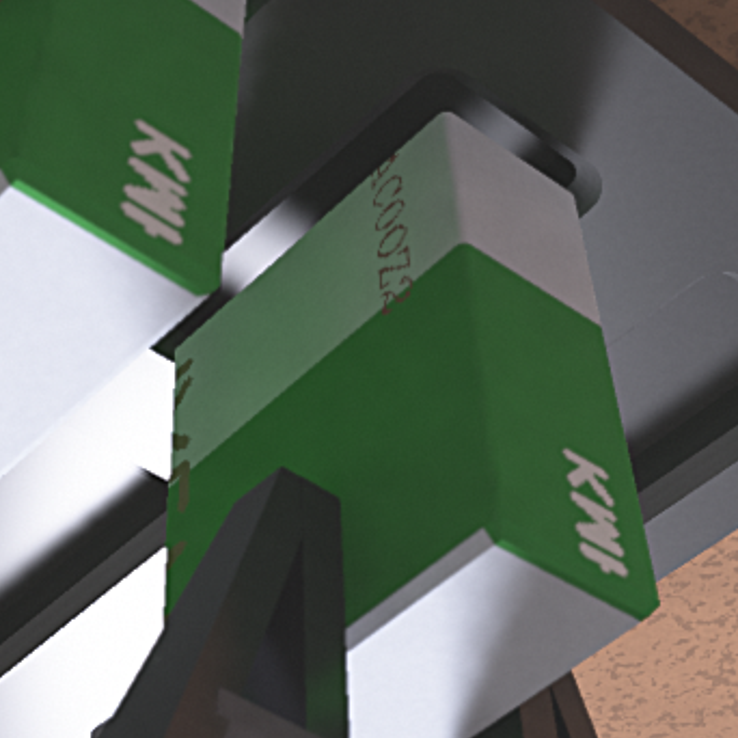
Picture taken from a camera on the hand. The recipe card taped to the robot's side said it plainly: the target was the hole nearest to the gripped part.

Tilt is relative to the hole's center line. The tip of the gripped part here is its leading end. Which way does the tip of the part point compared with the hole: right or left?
Left
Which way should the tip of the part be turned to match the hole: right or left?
Right
